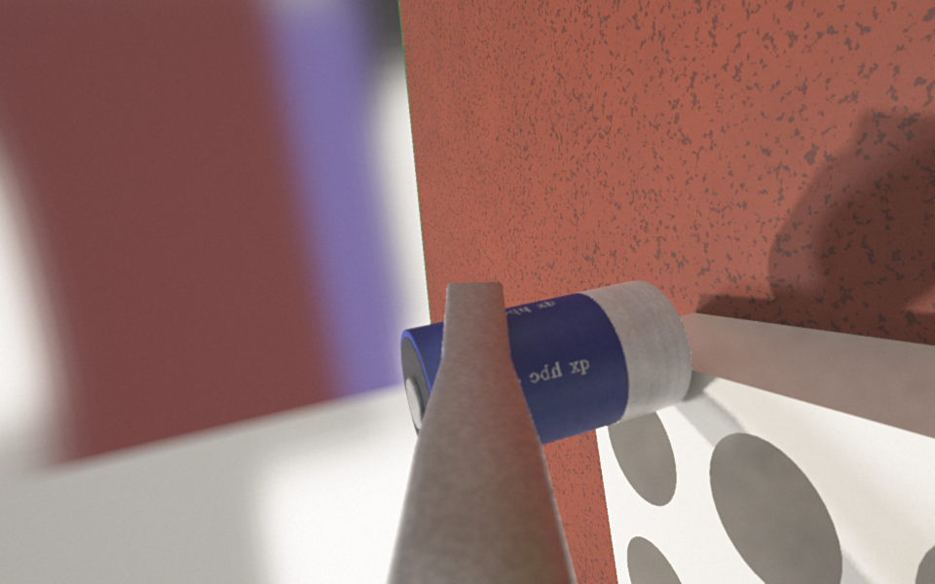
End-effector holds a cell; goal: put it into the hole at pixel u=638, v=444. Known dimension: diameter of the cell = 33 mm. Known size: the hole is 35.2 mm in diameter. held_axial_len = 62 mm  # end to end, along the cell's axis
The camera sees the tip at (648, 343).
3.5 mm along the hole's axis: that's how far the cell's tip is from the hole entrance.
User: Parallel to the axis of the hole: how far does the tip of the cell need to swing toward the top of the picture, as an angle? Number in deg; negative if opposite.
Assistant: 0

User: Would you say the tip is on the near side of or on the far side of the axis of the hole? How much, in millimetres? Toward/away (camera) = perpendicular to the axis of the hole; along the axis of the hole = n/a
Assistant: Near side, 29.1 mm

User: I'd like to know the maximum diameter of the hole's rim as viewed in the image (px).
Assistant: 128 px

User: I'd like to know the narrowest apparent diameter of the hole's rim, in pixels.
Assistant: 57 px

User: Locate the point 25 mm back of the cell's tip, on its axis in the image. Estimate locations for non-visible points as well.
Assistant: (561, 365)

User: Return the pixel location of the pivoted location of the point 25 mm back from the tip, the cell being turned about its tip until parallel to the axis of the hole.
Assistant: (560, 365)

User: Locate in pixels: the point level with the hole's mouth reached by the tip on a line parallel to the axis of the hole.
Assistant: (660, 340)
